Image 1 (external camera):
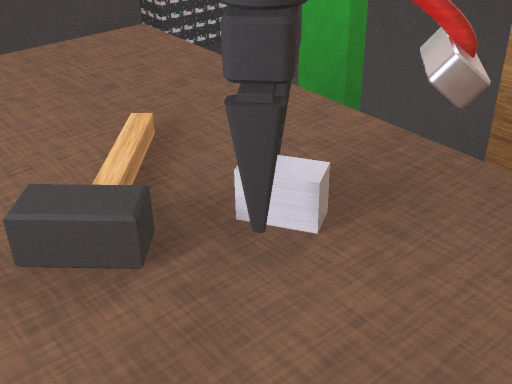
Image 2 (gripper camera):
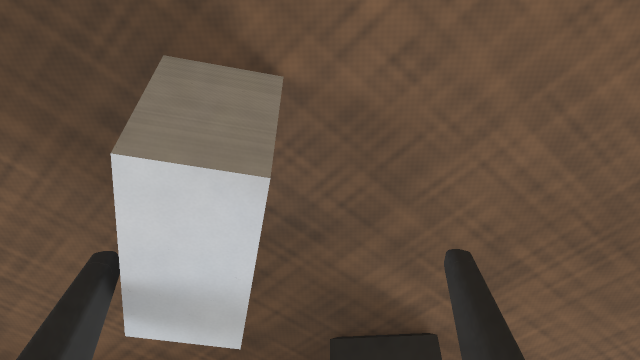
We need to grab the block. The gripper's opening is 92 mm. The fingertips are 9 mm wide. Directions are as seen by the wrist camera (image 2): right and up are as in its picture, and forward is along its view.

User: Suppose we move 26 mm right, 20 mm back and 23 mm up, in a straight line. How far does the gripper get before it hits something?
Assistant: About 7 mm
